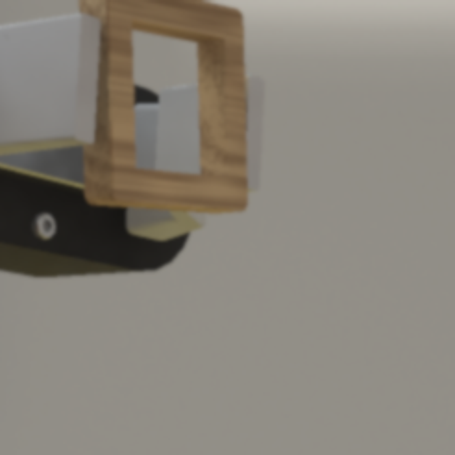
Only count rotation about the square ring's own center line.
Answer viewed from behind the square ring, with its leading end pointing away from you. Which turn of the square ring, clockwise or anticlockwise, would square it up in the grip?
anticlockwise
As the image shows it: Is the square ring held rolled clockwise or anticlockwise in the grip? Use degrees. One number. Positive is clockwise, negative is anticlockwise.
-7.0
